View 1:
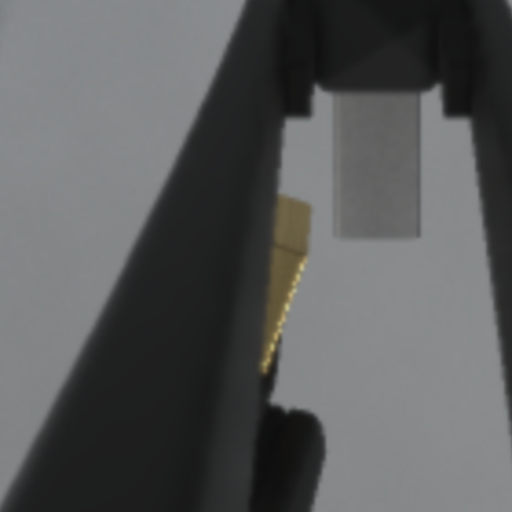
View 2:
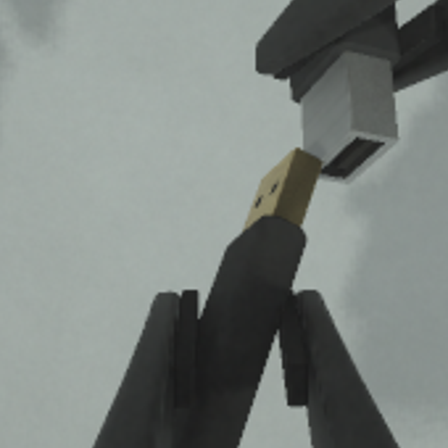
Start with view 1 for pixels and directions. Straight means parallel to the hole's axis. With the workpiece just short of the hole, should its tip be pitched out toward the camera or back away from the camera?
Back away from the camera
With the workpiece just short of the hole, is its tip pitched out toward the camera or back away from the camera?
Out toward the camera
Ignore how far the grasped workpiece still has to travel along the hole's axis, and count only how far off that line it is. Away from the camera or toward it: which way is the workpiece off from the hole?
away
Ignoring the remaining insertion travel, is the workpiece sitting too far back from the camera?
Yes.
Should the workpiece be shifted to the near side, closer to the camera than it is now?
Yes
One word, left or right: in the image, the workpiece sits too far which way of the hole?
left
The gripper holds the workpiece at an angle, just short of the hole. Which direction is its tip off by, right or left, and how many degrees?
Right, 19.6 degrees
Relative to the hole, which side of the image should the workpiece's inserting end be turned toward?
Left
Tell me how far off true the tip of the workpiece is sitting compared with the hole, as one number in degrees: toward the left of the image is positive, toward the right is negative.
-19.6°
